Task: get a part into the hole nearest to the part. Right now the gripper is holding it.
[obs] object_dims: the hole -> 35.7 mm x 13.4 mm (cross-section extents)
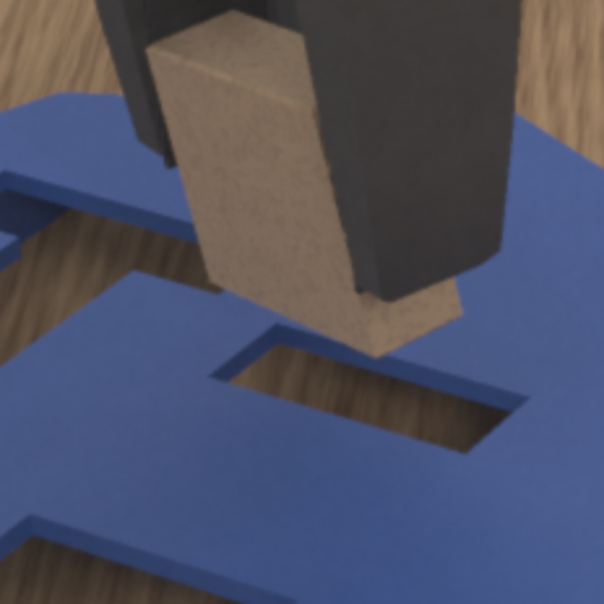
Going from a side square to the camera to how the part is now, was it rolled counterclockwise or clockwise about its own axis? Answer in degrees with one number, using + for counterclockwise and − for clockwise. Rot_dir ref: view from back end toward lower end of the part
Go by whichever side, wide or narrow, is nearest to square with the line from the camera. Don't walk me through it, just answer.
27
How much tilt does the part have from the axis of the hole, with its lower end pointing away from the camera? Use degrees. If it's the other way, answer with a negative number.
-6
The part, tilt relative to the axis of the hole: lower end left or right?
right
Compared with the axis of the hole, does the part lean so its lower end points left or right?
right
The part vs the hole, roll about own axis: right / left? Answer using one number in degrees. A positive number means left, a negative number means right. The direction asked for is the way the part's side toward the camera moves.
20
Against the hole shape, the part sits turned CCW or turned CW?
CW
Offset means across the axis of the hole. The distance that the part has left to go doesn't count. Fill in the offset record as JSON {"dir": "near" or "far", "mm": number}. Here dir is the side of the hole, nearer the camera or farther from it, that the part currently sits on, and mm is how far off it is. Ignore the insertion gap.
{"dir": "near", "mm": 3.1}
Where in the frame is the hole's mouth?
[368, 387]
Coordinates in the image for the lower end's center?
[335, 301]
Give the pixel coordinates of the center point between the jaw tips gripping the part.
[316, 207]
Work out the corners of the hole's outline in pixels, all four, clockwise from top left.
[207, 376], [276, 322], [531, 397], [465, 454]
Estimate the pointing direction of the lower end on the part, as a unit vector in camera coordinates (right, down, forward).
[0.13, 0.87, 0.48]
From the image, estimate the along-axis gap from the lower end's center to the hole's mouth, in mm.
13.7 mm
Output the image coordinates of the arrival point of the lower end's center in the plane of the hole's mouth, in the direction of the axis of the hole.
[346, 403]
